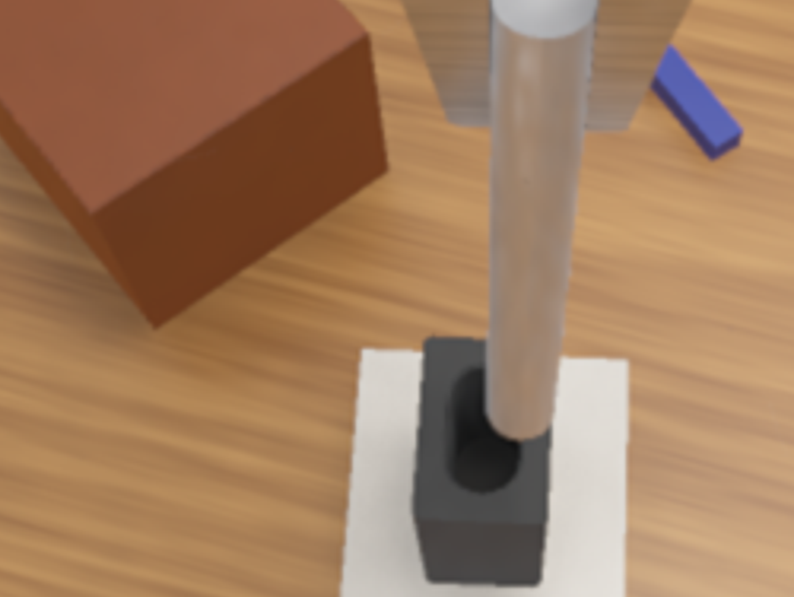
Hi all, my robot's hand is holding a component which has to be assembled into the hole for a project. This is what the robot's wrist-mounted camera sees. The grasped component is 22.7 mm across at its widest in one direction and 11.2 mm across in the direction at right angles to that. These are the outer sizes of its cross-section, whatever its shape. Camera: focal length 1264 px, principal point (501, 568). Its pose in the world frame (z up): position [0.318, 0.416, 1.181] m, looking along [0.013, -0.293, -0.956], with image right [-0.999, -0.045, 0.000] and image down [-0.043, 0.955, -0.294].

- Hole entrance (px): (484, 427)
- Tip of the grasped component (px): (522, 379)
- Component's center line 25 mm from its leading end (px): (527, 289)
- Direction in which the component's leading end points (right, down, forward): [-0.02, 0.40, 0.92]
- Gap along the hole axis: 20.0 mm
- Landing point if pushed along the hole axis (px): (520, 427)
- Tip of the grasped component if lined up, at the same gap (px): (483, 379)
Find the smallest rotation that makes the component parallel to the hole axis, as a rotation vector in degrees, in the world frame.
[-7, 1, 0]
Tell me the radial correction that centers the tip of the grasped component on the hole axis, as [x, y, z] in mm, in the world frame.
[6.6, 0.3, 0.0]
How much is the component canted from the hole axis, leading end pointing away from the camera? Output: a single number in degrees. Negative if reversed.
-7
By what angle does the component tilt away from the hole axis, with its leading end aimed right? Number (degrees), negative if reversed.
-1
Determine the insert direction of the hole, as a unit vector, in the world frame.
[0.00, 0.00, -1.00]
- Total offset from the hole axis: 6.6 mm
